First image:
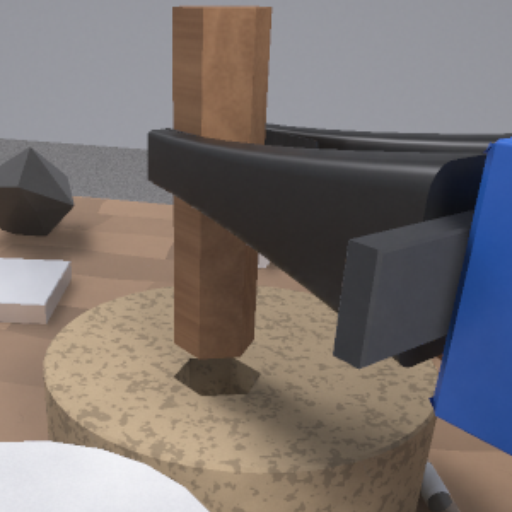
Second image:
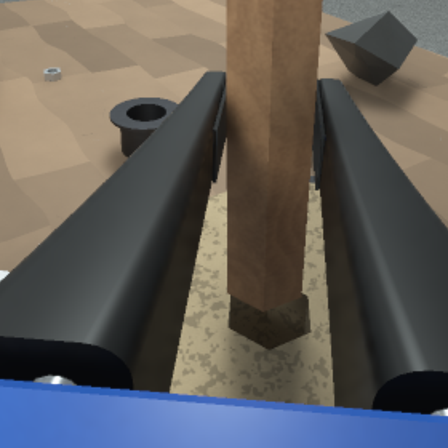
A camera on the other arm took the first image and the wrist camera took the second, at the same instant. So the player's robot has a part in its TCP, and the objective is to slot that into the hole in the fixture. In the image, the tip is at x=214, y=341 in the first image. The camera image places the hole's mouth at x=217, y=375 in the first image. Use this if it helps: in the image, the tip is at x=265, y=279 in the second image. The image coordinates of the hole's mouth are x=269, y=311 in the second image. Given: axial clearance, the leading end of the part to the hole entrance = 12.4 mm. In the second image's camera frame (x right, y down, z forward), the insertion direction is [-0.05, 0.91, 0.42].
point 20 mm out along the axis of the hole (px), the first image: x=220, y=317
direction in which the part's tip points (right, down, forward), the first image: [0.00, 0.88, 0.48]
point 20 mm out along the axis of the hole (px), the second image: x=273, y=260
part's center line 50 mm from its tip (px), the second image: x=270, y=131
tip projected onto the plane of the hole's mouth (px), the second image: x=262, y=310
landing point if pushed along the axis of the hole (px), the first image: x=212, y=377

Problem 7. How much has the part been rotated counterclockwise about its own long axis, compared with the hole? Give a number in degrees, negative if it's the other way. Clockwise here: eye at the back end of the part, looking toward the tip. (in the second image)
-1

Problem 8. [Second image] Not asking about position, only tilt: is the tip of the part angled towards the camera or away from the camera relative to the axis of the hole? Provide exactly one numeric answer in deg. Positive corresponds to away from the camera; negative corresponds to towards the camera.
0

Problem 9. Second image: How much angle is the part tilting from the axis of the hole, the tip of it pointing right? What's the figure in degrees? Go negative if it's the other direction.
+2

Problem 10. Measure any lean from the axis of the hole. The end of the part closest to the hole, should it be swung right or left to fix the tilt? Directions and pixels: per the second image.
It should be swung left.
